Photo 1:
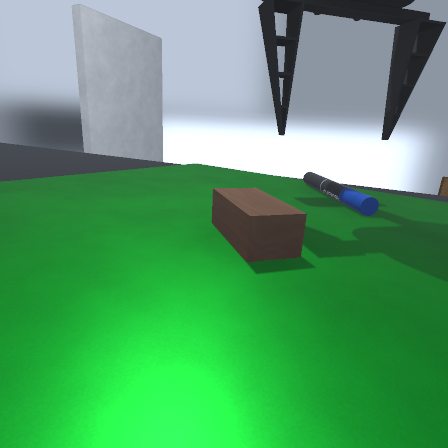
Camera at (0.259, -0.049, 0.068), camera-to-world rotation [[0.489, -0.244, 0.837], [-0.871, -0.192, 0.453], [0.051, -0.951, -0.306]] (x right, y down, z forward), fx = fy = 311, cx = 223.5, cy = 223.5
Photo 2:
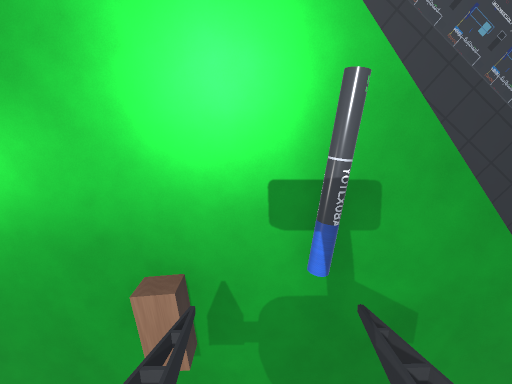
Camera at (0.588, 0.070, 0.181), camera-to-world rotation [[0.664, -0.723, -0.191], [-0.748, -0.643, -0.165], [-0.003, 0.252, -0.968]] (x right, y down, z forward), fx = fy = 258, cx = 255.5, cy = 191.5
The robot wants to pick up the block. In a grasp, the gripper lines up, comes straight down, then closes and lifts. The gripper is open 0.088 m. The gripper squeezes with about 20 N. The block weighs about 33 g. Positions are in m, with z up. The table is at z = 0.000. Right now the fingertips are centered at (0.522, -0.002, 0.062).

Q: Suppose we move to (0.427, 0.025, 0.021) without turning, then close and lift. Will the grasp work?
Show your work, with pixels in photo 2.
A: Open fingertips: (100, 332) and (217, 331)
Their height above the table: 0.021 m
Way in: clear.
The fingers overlap it by 0.004 m from their tips.
Width at the pads: 0.032 m
Once gripped, the pads press on it head-on.
Weight: about 33 g
Center of mass: (166, 322), 0.001 m horizontally from the middle of where it's gripped
The pads can hold that.
Answer: Yes.
